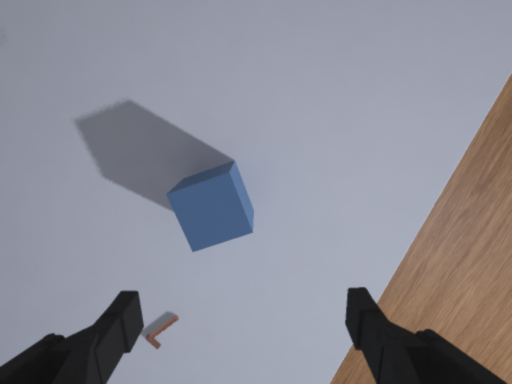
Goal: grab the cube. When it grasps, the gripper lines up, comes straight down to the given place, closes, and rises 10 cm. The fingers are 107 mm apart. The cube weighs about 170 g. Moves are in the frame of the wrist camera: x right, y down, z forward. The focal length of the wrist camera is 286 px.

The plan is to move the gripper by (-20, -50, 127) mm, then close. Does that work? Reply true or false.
true
